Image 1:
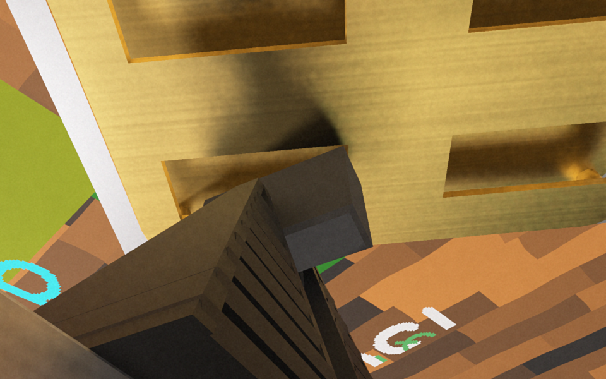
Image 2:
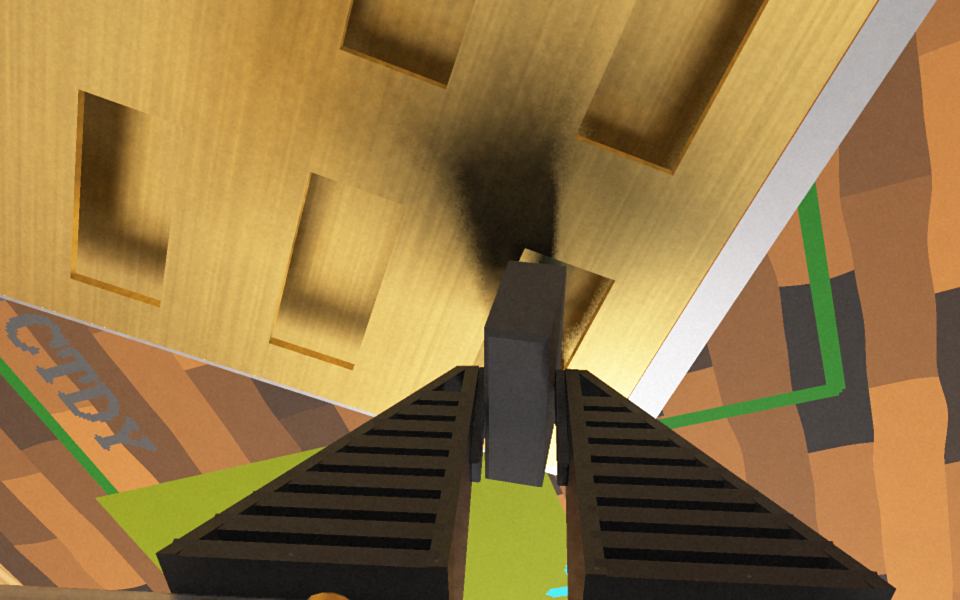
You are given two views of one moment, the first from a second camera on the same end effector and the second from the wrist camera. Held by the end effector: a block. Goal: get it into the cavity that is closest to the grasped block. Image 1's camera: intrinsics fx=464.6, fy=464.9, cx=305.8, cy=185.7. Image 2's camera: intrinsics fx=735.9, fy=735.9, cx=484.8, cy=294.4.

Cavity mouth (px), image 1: (260, 184)
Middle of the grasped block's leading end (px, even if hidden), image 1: (282, 189)
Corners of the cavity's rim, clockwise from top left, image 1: (160, 161), (348, 144), (349, 206), (180, 221)
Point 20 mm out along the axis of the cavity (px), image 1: (257, 260)
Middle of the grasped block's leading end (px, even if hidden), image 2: (535, 335)
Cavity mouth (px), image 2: (529, 346)
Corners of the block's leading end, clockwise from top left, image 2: (515, 262), (561, 267), (553, 401), (512, 395)
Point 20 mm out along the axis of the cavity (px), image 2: (525, 426)
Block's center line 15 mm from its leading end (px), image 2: (520, 393)
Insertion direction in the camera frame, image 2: [0.08, -0.54, 0.84]
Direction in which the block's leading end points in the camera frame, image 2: [0.21, -0.53, 0.82]
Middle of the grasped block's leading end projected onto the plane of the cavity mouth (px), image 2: (535, 325)
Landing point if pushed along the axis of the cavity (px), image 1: (282, 180)
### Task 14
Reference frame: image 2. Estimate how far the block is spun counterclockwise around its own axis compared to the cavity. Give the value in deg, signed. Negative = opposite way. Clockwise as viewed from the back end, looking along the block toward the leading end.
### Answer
20
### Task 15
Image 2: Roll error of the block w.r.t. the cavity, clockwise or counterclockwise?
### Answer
Counterclockwise
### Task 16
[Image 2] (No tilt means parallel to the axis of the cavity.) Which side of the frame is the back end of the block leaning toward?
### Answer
Left
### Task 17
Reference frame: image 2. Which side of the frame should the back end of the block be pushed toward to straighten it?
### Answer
Right
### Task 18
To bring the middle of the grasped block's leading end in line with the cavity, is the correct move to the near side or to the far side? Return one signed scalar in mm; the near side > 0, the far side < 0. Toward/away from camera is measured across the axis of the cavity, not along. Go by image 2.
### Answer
-4.5
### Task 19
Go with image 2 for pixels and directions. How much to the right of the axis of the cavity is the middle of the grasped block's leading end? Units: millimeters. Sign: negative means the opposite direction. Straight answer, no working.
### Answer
0.9
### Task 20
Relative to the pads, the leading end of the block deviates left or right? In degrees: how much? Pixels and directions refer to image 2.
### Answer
Right, 9 deg
